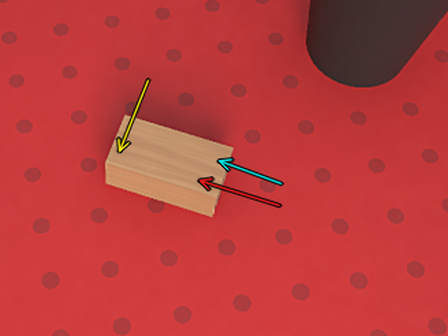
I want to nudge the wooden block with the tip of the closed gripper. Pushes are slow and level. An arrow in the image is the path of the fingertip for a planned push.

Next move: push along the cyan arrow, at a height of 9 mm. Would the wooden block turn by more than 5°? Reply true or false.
true
